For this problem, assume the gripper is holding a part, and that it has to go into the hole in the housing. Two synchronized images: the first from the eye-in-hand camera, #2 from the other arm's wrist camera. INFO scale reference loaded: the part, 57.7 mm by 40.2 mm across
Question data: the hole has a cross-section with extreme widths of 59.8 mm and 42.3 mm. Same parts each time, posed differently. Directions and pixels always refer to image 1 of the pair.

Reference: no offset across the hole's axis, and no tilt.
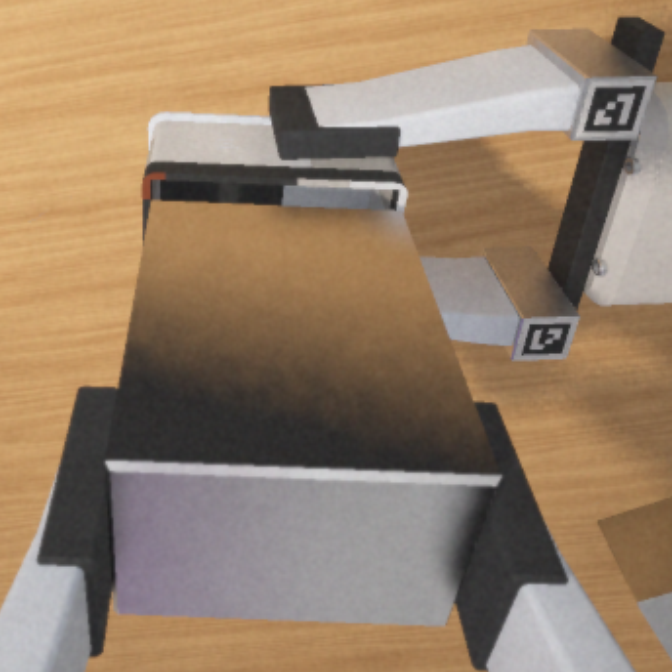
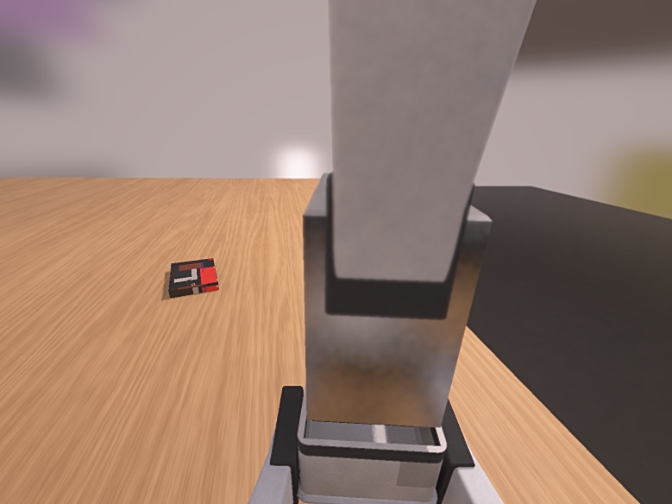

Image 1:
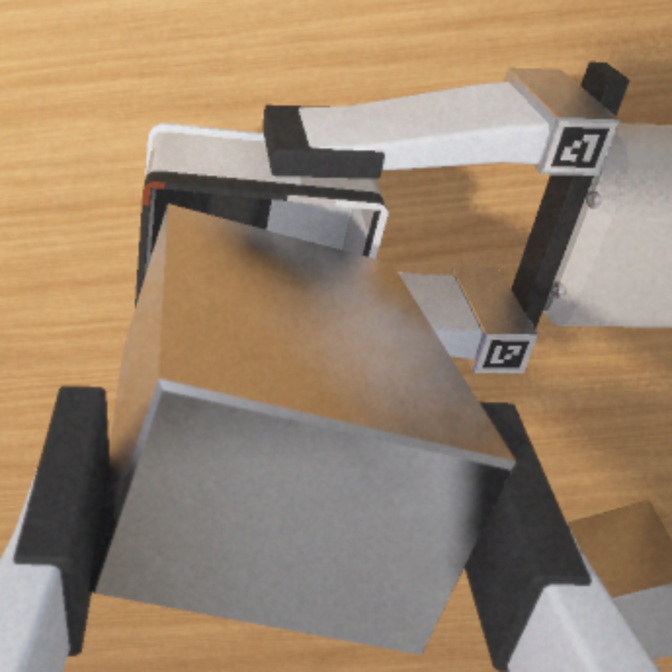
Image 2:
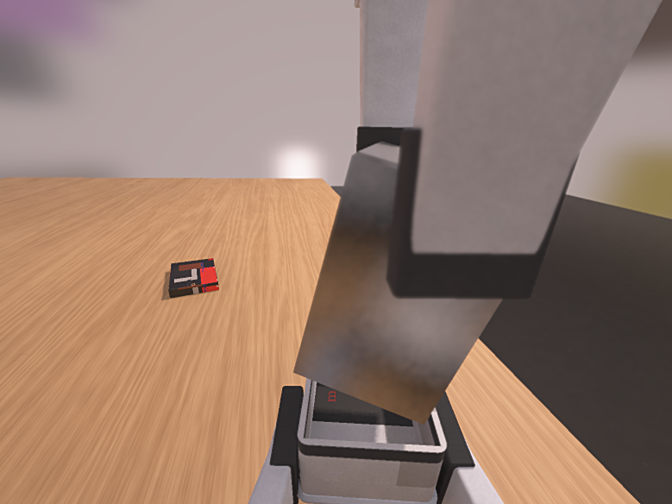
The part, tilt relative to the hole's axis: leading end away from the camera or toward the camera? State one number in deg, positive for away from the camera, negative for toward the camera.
+13
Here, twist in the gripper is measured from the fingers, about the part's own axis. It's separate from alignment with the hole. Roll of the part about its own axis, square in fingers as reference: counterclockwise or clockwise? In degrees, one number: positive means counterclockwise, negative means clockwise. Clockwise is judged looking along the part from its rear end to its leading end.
-15
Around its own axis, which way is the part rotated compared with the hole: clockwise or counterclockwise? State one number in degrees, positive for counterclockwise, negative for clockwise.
-11

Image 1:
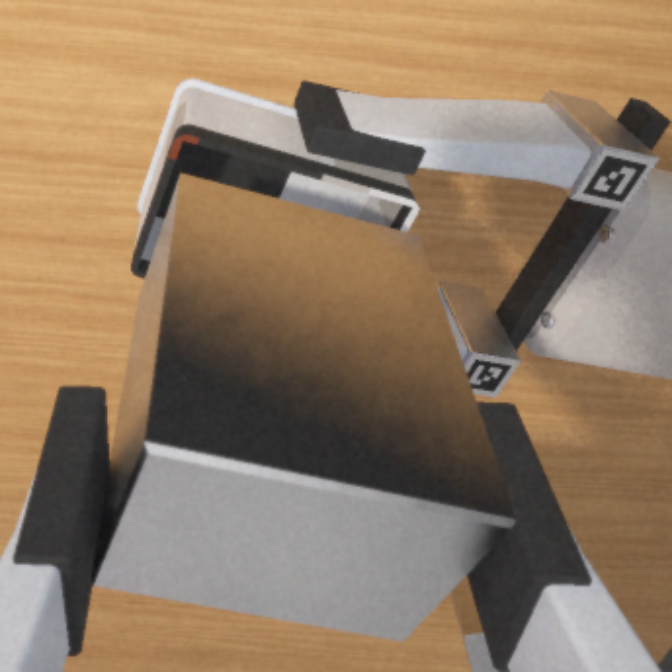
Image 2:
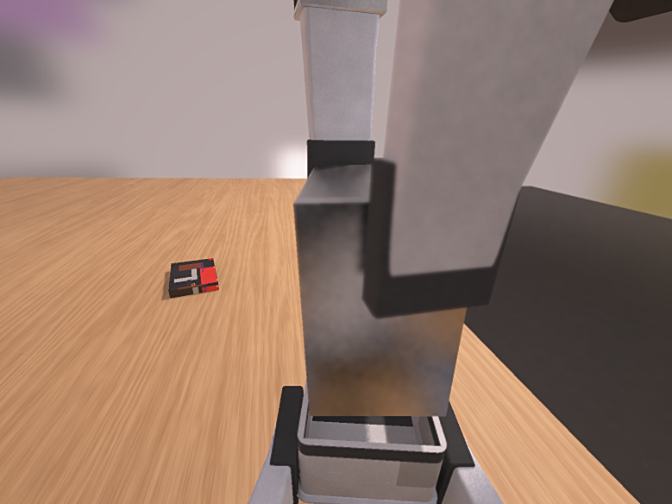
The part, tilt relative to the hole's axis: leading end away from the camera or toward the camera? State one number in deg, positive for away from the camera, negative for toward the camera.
-2
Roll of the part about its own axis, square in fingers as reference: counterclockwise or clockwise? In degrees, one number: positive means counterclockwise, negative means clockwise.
-15
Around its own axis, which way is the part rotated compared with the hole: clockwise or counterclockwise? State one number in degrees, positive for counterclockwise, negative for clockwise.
+1

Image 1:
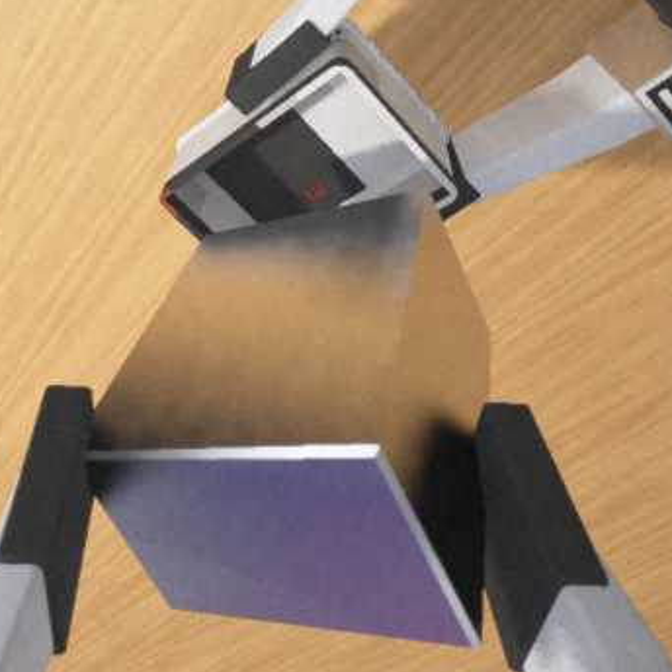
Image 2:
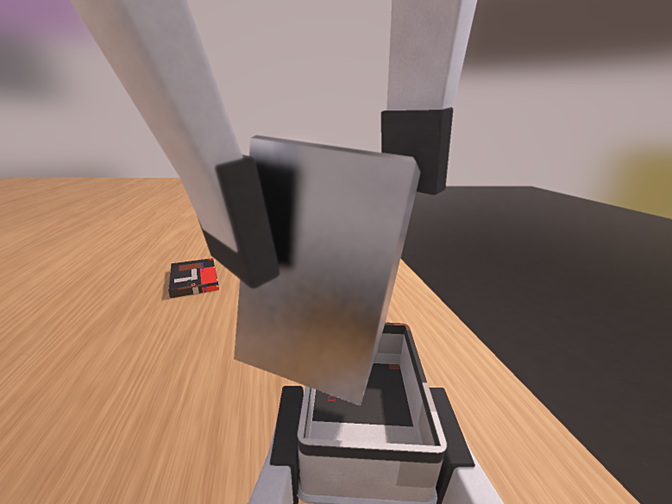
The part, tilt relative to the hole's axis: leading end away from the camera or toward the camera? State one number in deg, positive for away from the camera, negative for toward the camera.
0
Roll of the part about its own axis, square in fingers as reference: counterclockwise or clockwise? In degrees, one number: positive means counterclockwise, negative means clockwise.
+30
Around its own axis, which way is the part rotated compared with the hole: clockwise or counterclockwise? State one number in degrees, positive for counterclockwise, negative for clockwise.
-16

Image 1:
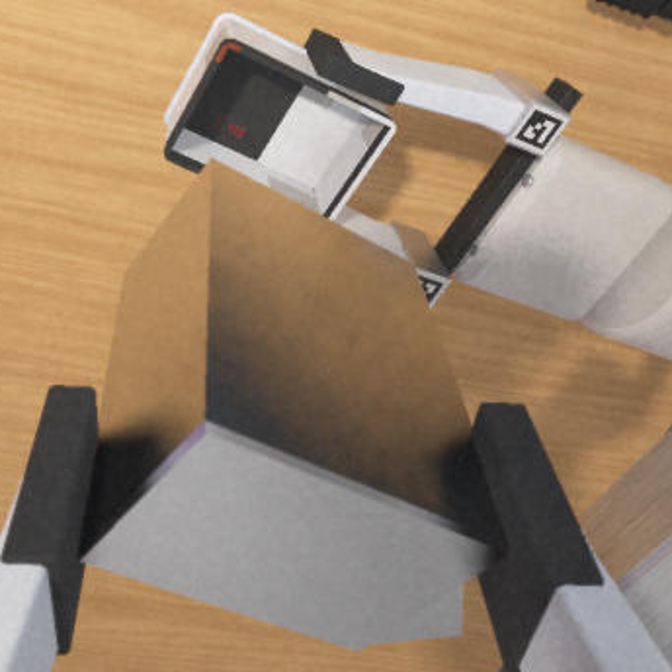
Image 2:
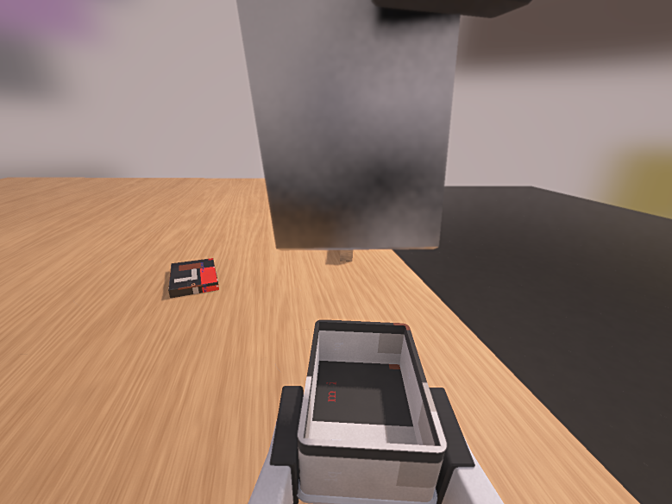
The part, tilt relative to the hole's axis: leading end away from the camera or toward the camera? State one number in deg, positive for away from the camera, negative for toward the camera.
-5
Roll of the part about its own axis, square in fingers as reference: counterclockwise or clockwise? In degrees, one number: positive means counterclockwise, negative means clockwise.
-30
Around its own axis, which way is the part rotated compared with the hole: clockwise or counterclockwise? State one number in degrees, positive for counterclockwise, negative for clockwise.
-5
